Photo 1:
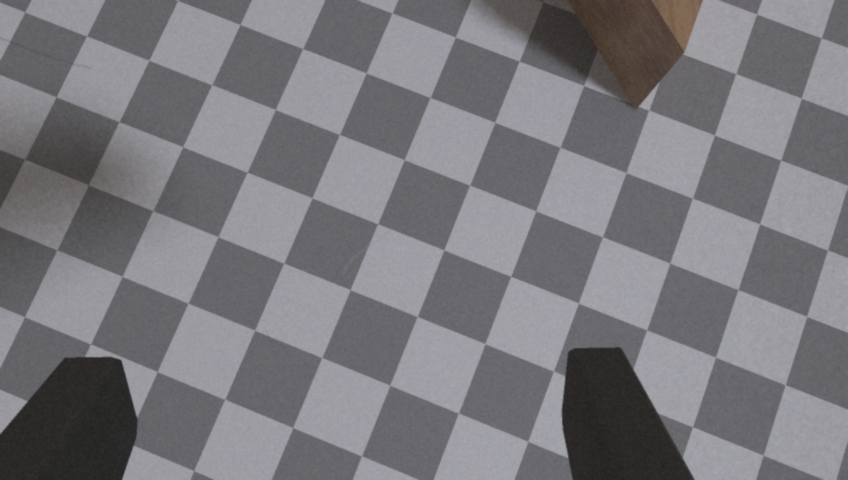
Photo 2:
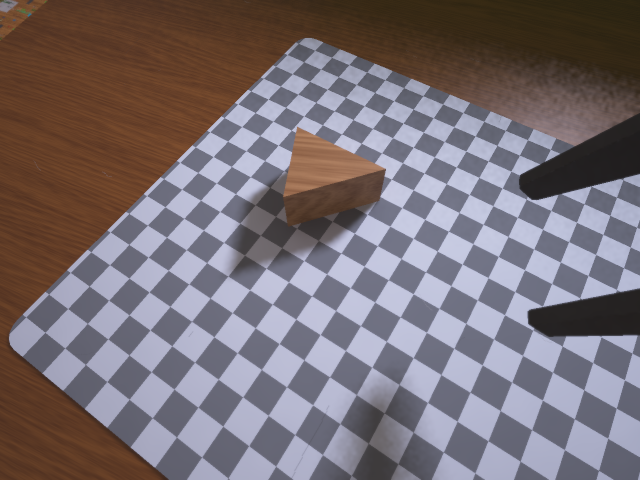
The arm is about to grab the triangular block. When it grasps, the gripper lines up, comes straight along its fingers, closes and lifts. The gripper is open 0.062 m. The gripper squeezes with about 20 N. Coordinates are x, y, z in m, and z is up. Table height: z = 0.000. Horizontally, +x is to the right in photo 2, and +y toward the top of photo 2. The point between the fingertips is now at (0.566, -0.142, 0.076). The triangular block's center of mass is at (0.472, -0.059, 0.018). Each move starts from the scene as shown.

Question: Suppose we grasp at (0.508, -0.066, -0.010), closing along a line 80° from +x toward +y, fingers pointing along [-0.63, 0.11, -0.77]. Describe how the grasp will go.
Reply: A finger hits the table on the way in.

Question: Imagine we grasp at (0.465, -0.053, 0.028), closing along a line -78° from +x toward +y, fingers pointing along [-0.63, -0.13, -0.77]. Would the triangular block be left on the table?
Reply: No

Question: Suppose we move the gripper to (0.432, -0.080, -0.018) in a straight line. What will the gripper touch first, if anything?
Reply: The triangular block

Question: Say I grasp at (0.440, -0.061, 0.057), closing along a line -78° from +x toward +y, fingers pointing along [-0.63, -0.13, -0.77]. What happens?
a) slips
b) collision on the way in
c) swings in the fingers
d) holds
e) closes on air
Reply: e

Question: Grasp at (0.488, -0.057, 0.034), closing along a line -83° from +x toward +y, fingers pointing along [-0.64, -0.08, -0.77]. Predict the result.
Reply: It slips out of the fingers as they lift.

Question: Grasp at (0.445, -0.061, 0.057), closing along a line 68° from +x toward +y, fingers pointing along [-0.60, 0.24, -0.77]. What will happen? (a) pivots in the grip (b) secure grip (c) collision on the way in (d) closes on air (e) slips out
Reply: d

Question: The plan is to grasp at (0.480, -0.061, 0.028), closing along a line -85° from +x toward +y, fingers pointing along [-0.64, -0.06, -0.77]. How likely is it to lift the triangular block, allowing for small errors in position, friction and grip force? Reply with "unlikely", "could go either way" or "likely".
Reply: could go either way

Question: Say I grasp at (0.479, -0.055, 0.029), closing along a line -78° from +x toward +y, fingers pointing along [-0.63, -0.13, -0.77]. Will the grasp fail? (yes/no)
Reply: no

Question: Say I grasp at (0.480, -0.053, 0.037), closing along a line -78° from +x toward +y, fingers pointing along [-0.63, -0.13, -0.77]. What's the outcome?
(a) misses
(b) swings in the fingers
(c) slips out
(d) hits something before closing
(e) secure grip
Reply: c

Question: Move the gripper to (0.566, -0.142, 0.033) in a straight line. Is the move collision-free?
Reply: Yes

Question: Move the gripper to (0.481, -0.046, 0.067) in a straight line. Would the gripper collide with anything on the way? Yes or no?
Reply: No

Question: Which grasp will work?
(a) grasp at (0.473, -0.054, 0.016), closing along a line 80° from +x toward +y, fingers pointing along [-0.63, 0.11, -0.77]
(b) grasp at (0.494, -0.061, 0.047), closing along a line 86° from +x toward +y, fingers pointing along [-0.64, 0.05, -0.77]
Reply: (a)
